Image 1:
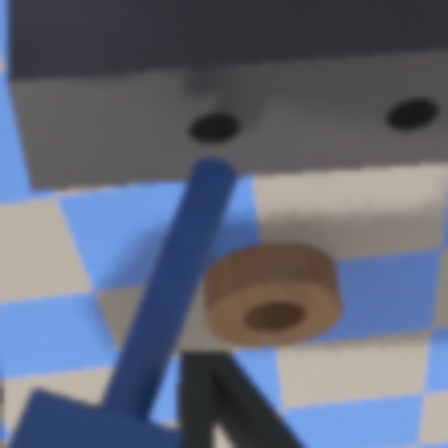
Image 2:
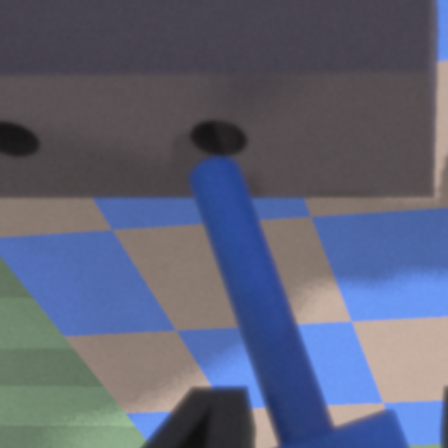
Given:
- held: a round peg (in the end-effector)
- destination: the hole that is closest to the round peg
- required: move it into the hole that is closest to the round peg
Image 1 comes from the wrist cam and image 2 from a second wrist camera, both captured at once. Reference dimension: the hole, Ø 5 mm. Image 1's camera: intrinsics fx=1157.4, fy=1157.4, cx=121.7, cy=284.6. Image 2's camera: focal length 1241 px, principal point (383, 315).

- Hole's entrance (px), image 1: (214, 129)
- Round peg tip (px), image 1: (218, 167)
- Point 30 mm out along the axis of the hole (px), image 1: (245, 425)
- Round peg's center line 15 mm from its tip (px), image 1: (167, 299)
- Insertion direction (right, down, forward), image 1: [-0.04, -0.86, 0.50]
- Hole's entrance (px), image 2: (218, 138)
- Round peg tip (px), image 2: (212, 168)
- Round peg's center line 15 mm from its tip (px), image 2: (263, 313)
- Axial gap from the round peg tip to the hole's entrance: 3.8 mm
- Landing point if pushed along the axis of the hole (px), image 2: (217, 132)
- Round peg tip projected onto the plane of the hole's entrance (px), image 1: (214, 134)
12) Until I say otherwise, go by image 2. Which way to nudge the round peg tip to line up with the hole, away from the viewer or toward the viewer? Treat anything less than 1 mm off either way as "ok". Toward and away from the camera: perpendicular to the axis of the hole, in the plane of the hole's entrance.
ok
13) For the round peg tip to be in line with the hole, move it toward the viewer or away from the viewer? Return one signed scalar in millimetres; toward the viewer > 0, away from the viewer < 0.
-0.7
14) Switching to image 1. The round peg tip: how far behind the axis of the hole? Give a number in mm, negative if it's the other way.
0.7
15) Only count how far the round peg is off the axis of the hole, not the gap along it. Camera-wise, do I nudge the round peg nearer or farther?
nearer
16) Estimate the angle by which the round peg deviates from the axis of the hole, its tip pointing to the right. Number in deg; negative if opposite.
22
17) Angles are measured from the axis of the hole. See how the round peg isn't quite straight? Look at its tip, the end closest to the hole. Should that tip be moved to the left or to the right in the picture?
Left
